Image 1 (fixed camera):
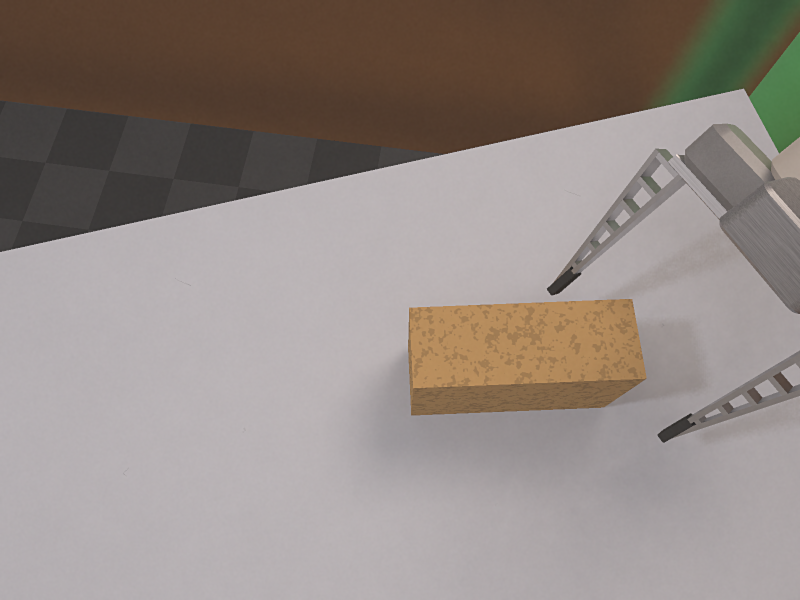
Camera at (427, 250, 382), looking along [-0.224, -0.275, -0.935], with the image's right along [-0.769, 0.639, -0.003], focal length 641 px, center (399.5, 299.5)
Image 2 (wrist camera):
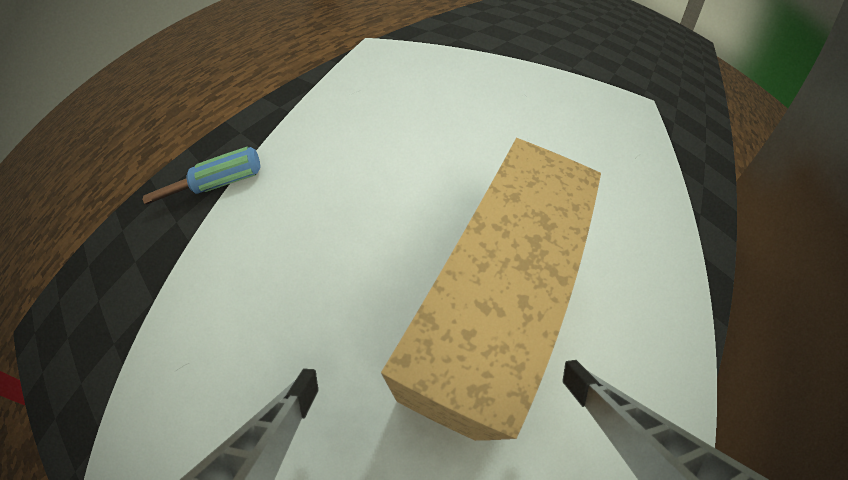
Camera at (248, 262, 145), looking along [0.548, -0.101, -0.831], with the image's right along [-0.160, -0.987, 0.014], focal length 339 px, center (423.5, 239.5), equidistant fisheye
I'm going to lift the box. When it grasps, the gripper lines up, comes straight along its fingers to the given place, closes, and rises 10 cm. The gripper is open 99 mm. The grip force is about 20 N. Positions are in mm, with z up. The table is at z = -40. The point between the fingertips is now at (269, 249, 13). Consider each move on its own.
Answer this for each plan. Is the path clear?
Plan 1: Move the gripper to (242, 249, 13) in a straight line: Yes.
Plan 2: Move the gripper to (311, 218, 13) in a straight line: Yes.
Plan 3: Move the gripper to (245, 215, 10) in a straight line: Yes.
